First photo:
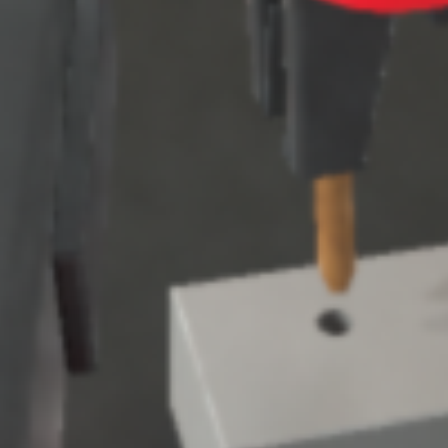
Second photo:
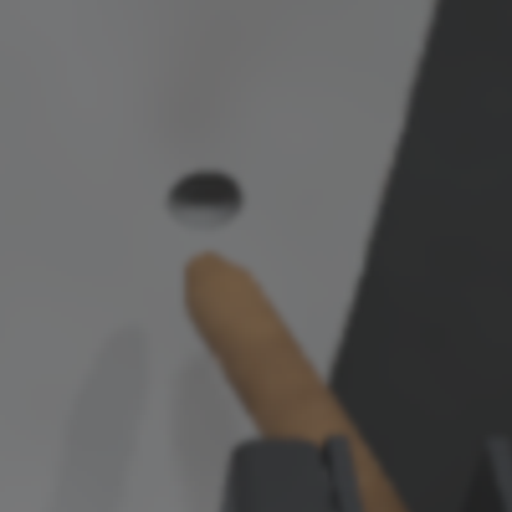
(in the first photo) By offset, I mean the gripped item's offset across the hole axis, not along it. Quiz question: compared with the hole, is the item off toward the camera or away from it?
Toward it
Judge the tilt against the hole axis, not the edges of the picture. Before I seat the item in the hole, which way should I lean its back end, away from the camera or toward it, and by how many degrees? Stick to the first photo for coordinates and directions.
Toward the camera, by 17 degrees.
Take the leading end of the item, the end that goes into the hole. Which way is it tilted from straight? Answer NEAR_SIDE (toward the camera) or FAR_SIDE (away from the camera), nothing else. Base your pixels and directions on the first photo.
NEAR_SIDE
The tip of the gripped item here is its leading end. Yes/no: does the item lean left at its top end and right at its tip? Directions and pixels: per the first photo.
yes
